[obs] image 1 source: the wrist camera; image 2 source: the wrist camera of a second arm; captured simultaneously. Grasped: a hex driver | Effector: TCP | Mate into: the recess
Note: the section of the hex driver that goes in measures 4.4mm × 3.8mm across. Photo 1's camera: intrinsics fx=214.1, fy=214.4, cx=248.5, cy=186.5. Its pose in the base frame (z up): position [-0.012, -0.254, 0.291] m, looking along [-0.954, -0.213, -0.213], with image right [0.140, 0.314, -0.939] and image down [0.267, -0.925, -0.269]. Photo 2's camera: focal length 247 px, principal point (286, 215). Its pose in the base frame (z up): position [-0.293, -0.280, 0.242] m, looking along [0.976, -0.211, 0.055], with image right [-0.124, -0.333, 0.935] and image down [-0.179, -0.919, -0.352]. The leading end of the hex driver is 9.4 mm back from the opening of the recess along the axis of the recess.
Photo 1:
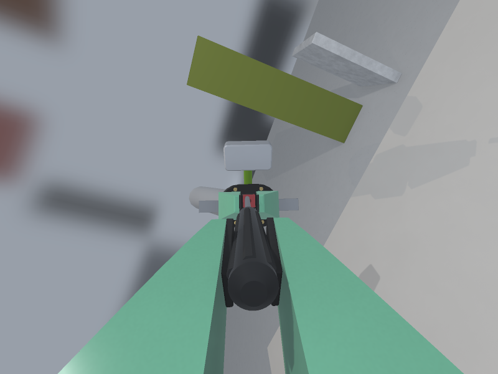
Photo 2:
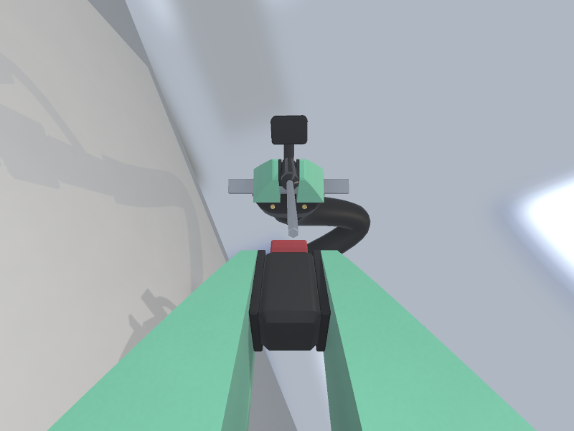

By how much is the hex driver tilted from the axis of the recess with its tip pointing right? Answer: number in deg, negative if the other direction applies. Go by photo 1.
-1
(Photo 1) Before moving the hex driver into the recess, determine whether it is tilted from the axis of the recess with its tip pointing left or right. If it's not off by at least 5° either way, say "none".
none
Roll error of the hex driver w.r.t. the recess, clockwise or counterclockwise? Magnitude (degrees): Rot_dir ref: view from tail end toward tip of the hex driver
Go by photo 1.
0°
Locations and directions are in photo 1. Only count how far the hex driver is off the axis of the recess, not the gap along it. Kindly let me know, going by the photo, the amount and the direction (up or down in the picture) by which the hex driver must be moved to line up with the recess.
Down, 2 mm
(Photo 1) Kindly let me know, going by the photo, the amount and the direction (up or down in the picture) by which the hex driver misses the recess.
Up, 2 mm
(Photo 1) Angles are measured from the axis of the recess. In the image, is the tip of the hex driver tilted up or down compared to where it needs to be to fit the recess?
up
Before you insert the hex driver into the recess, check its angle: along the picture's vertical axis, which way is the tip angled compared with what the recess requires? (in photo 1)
Up
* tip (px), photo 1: (247, 198)
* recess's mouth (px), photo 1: (249, 200)
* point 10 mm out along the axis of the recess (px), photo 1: (249, 200)
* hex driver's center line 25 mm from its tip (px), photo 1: (247, 202)
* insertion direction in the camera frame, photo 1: [-0.01, 0.12, 0.99]
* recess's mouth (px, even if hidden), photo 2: (288, 254)
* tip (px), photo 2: (293, 233)
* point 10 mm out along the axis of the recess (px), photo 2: (288, 236)
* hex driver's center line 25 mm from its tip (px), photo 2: (291, 210)
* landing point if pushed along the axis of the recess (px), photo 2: (293, 249)
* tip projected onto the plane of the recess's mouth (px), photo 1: (247, 198)
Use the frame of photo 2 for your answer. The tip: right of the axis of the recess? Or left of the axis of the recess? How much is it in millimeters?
2 mm right
